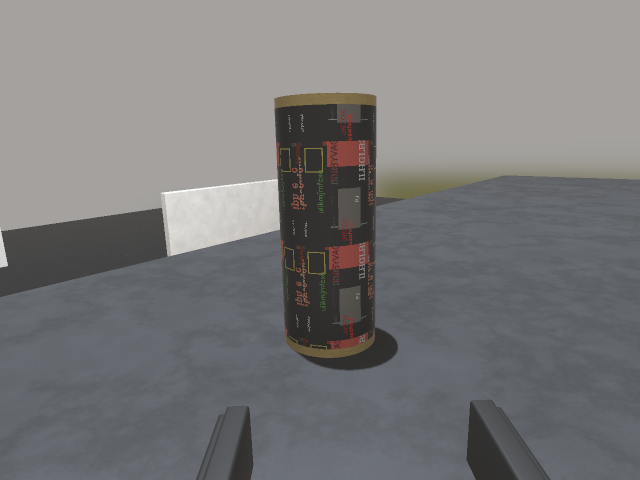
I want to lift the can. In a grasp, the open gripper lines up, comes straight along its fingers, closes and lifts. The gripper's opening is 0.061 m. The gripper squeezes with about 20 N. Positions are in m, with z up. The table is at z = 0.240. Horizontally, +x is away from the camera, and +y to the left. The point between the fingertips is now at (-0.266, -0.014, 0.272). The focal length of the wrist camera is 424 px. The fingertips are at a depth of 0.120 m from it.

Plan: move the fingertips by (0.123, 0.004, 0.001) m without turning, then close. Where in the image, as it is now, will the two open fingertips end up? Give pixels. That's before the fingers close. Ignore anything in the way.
(279, 287) and (387, 284)

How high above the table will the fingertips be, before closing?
0.033 m

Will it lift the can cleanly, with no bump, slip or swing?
Yes.

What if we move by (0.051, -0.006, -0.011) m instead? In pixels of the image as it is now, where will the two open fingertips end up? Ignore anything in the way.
(287, 374) and (438, 370)

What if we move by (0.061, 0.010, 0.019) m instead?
(247, 295) and (395, 292)

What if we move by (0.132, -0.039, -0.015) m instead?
(354, 305) and (456, 302)

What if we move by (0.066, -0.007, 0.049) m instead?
(286, 221) and (435, 218)

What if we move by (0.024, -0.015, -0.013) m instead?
(308, 419) and (485, 415)
